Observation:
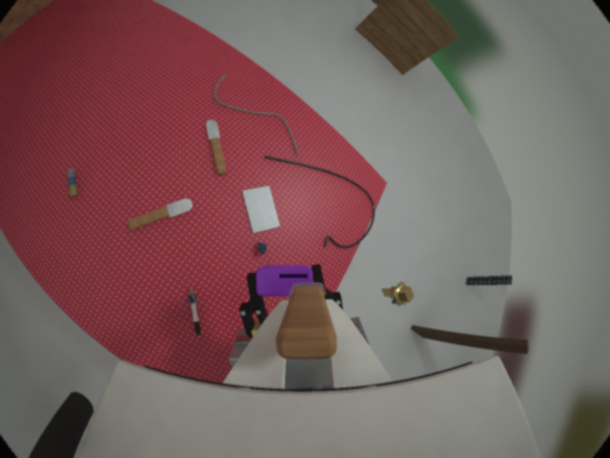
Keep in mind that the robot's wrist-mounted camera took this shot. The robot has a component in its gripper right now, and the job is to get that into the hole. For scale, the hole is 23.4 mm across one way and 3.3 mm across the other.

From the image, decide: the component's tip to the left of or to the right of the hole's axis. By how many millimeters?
Right, 12.1 mm

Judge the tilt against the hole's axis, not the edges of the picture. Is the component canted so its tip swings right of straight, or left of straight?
Right

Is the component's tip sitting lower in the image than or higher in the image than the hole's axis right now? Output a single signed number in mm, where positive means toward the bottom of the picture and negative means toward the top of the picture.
2.7

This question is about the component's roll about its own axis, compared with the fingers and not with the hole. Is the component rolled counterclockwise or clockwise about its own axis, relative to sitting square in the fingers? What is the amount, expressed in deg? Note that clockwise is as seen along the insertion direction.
0°

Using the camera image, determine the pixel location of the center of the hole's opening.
(292, 276)

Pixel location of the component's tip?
(307, 282)

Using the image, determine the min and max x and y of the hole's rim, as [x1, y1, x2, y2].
[278, 274, 306, 278]

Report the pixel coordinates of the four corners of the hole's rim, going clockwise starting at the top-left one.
(278, 274), (306, 274), (306, 278), (279, 278)

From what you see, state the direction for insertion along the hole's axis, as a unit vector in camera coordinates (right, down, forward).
[-0.02, 0.08, 1.00]

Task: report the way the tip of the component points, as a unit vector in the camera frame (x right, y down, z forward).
[0.02, 0.07, 1.00]

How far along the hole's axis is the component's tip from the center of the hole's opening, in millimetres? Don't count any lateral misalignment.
Can't tell exactly from nearly end-on: probably 0 to 20 mm. A side view would help.

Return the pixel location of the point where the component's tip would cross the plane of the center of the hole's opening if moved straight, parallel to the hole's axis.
(307, 279)
